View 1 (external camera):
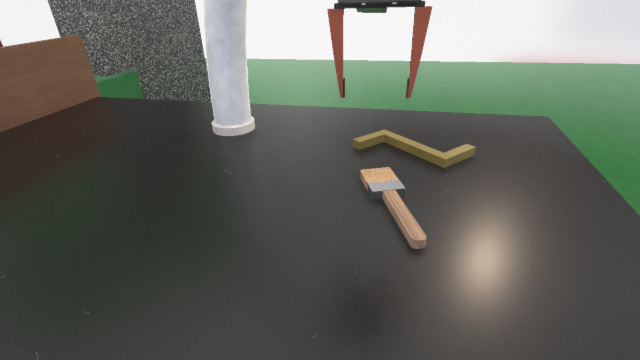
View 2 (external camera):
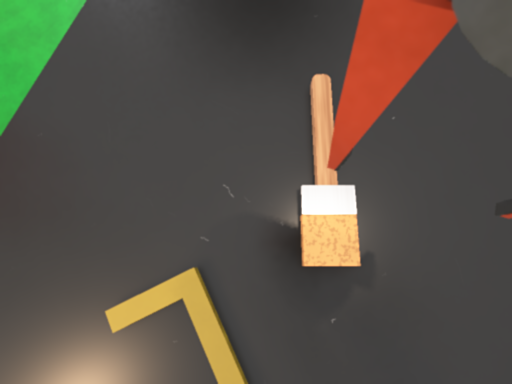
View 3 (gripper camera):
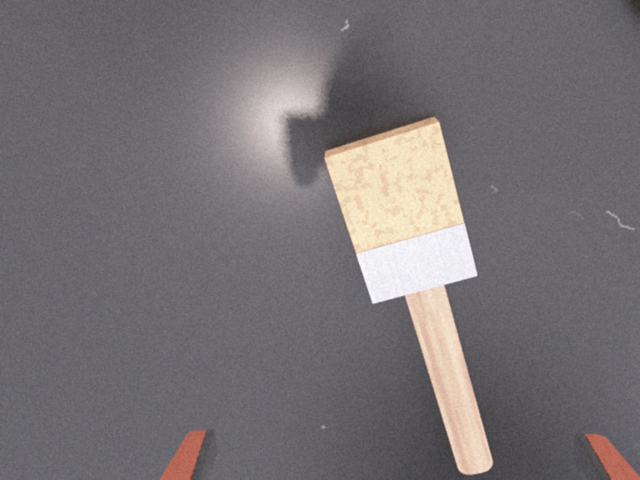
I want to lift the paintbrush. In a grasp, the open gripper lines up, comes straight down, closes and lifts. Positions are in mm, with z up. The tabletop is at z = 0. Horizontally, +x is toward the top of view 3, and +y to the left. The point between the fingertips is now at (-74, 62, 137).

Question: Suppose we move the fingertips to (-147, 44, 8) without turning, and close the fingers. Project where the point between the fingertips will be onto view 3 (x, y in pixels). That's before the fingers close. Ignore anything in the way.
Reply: (400, 369)

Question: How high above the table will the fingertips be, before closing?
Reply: 8 mm

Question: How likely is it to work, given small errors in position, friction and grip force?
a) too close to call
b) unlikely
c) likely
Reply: c
